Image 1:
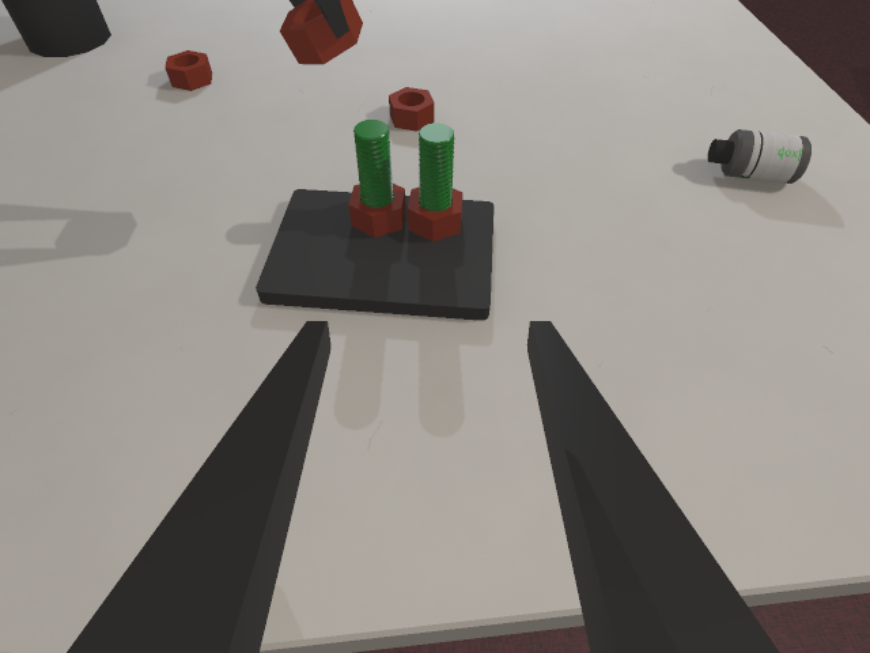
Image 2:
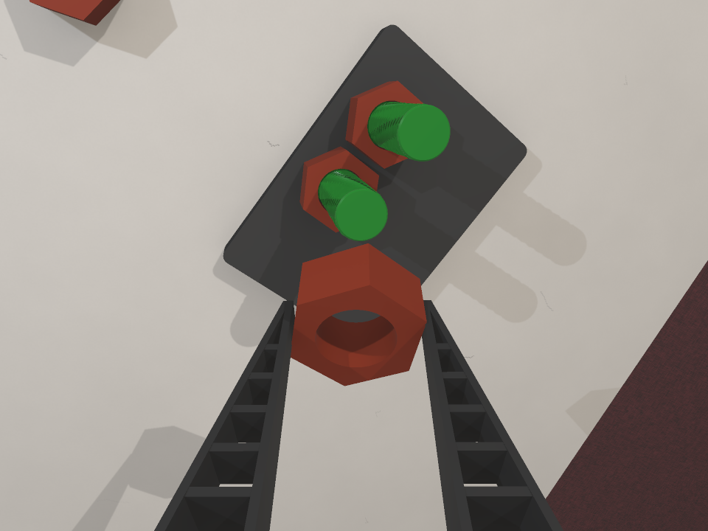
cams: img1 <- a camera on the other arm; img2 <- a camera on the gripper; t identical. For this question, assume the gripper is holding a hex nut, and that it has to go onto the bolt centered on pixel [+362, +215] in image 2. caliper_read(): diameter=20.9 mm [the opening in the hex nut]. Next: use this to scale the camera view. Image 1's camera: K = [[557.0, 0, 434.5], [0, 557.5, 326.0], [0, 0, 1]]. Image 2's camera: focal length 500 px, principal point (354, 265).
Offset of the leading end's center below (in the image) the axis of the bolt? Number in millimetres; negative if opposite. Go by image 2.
+12.3
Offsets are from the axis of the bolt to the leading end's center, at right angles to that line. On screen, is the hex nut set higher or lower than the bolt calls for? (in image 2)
lower
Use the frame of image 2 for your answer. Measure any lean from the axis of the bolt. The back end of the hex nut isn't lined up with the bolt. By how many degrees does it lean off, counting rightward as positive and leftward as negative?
-10°
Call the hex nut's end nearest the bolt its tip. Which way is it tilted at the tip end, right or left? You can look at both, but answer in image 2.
right
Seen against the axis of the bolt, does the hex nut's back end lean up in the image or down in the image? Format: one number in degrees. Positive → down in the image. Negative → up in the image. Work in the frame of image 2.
+19
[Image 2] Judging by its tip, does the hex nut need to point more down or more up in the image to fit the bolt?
down
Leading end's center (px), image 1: (331, 44)
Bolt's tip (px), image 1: (371, 128)
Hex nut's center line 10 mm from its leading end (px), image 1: (320, 24)
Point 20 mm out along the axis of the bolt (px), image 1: (368, 93)
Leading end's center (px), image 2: (356, 295)
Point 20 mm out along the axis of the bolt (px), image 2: (374, 230)
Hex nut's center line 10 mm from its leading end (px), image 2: (356, 320)
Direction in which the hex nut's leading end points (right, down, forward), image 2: [0.00, -0.61, 0.79]
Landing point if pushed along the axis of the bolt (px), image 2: (332, 250)
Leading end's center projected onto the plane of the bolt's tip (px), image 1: (342, 125)
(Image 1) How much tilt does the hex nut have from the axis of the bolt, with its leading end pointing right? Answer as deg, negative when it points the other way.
+22
